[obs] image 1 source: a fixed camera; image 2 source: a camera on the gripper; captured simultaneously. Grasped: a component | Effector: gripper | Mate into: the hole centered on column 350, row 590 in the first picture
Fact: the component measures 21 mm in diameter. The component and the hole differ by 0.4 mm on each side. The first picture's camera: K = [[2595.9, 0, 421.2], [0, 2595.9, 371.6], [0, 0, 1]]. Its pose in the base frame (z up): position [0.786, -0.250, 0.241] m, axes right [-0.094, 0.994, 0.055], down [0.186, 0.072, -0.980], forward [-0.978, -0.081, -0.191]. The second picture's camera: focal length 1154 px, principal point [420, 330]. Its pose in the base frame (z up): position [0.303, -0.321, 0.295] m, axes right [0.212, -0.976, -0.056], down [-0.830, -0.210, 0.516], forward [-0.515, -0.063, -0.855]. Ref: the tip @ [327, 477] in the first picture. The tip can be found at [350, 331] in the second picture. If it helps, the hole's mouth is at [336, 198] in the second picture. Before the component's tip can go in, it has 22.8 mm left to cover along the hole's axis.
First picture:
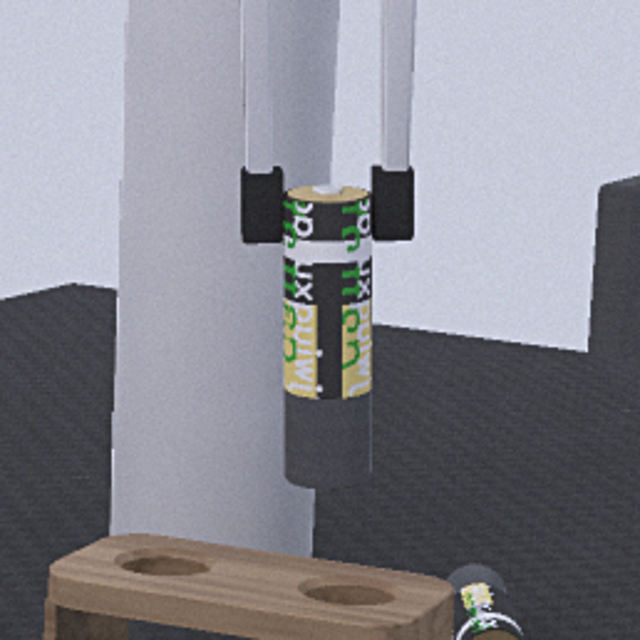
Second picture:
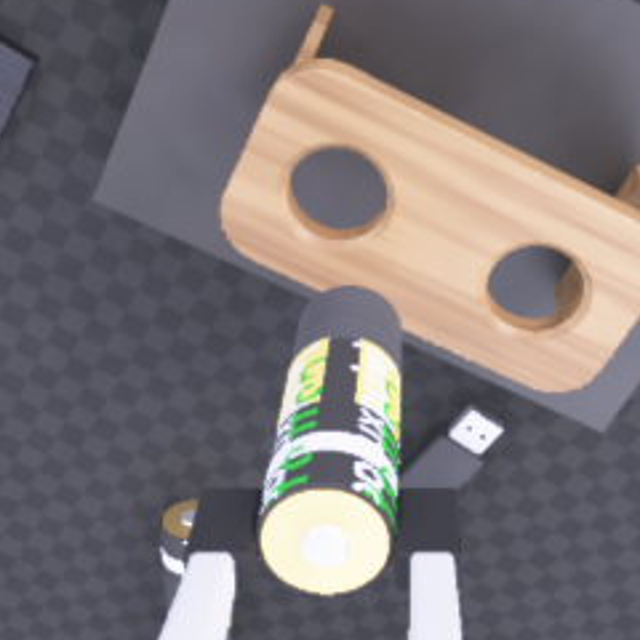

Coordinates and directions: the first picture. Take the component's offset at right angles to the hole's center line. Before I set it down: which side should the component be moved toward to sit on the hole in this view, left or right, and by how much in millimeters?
Right, 7 millimeters

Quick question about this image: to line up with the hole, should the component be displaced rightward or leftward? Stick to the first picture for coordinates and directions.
It should be displaced rightward.

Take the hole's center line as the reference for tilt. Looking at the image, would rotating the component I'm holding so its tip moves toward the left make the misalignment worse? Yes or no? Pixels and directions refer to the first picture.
No

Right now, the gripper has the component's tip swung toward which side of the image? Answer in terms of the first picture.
Right

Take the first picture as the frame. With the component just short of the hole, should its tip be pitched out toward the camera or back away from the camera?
Out toward the camera

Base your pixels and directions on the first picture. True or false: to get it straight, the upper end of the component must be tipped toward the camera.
False

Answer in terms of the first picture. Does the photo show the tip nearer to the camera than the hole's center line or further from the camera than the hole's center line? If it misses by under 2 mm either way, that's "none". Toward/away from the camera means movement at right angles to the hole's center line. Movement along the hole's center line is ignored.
Further

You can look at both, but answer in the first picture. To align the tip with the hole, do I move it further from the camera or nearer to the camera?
Nearer
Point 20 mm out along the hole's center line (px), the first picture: [355, 508]
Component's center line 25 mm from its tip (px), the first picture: [327, 377]
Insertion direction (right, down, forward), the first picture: [-0.06, 0.98, 0.19]
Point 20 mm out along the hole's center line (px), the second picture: [324, 241]
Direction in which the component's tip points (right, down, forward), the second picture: [0.00, -0.45, 0.89]
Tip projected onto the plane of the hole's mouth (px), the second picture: [361, 278]
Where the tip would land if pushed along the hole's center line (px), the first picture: [323, 568]

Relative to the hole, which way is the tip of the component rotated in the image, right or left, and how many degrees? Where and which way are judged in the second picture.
Left, 2.0 degrees

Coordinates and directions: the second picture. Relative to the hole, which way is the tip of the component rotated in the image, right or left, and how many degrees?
Left, 2.0 degrees
